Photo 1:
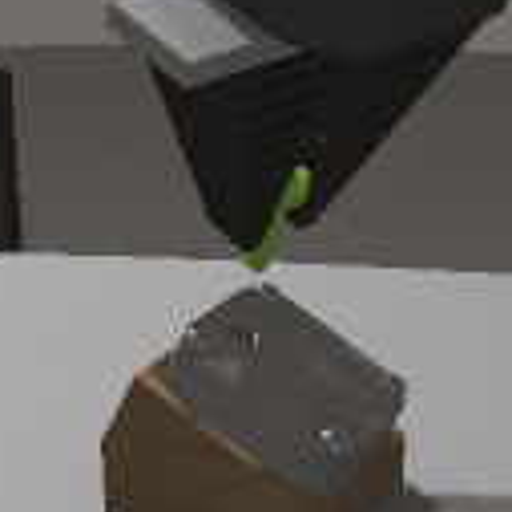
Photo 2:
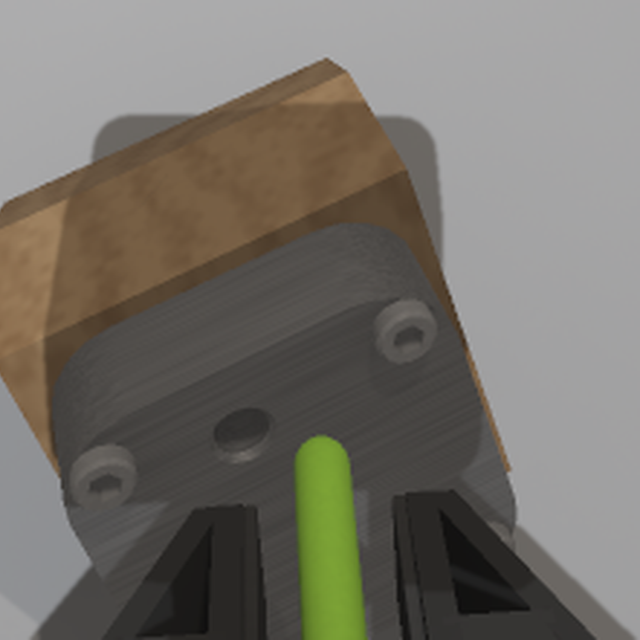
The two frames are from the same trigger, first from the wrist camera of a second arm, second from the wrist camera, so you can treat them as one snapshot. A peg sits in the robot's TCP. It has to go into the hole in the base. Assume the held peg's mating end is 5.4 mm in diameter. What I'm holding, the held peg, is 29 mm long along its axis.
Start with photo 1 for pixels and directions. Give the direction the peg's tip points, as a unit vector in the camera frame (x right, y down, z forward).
[-0.17, 0.65, 0.74]
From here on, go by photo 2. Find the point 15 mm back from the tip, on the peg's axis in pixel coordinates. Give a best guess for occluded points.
(330, 591)
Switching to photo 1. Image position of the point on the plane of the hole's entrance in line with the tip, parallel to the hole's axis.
(235, 306)
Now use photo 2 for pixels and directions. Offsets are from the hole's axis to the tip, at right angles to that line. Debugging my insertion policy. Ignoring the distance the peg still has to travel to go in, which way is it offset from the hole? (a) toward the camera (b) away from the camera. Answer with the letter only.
a
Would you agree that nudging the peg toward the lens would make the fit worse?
Yes
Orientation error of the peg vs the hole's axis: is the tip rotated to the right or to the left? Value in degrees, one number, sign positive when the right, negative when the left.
13
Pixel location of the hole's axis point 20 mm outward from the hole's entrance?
(296, 611)
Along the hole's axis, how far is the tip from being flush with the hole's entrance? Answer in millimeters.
11 mm
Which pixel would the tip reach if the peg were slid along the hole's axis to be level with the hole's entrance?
(288, 360)
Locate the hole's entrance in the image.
(243, 435)
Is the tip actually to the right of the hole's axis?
yes
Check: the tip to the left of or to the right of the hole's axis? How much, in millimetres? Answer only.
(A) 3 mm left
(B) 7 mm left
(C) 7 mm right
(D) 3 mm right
C
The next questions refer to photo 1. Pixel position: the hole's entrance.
(244, 333)
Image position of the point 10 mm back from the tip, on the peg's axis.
(265, 237)
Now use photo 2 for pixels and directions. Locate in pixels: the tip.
(320, 444)
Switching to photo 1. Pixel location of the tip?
(255, 270)
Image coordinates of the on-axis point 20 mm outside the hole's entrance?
(281, 265)
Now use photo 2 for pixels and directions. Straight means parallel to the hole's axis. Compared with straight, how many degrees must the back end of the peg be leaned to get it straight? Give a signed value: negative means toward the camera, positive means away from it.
+4°
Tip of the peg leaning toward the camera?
No
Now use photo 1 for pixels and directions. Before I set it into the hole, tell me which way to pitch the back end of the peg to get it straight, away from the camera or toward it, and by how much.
Away from the camera by 12°
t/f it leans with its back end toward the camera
true
